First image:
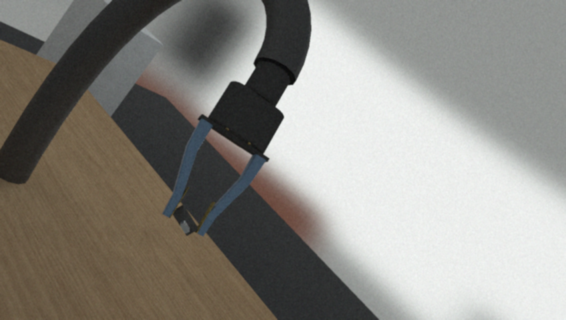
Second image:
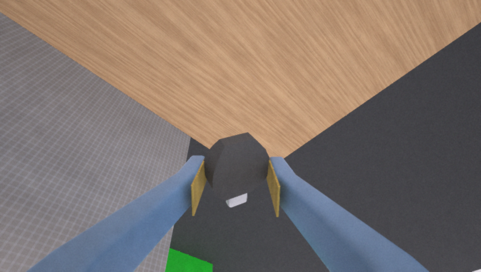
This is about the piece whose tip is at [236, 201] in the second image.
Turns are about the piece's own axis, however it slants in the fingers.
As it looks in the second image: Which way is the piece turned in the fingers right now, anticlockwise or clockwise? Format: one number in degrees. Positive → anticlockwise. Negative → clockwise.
27
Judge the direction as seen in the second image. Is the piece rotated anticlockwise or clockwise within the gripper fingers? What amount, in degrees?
27° anticlockwise
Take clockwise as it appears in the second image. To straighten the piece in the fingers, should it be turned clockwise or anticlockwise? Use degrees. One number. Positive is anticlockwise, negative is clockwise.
-27
